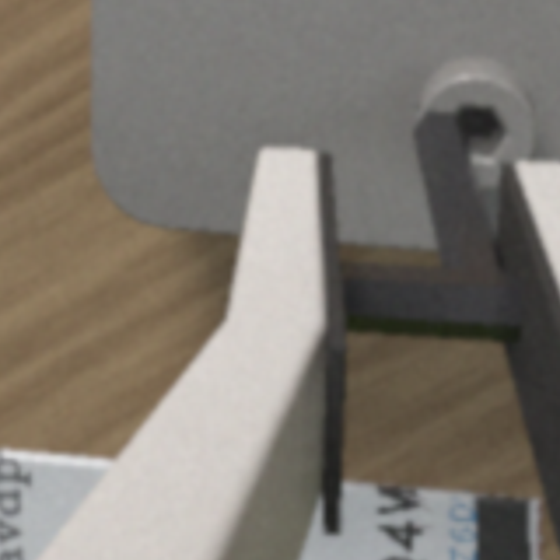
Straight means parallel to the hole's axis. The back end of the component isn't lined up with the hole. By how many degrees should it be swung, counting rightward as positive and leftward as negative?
-7°

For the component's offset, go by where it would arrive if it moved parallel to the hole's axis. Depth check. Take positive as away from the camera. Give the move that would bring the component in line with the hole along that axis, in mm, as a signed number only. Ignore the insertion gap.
+1

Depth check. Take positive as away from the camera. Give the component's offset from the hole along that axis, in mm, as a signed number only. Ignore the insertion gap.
-1

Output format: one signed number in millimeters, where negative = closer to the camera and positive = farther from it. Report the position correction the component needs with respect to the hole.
1

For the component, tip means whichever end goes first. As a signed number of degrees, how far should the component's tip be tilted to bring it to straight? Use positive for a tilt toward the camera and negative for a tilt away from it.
-4°

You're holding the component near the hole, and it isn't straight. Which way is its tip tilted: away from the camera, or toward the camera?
toward

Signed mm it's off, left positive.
4 mm
